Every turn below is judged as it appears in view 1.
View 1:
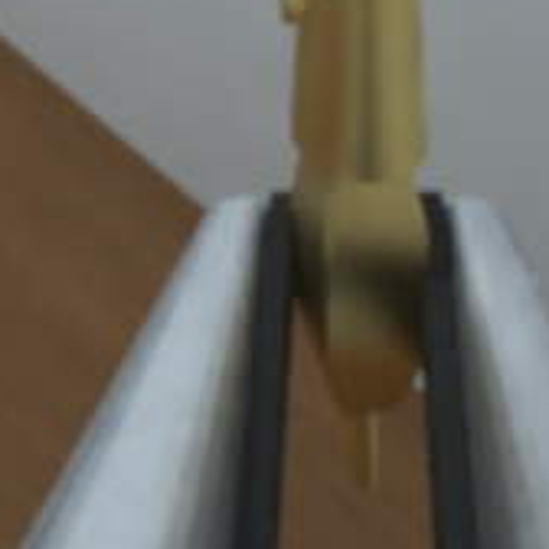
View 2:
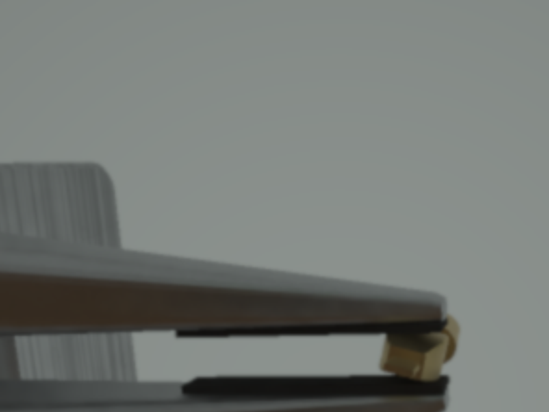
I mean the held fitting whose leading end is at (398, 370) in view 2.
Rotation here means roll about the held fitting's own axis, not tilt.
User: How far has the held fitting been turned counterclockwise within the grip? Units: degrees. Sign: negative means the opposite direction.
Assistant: +15
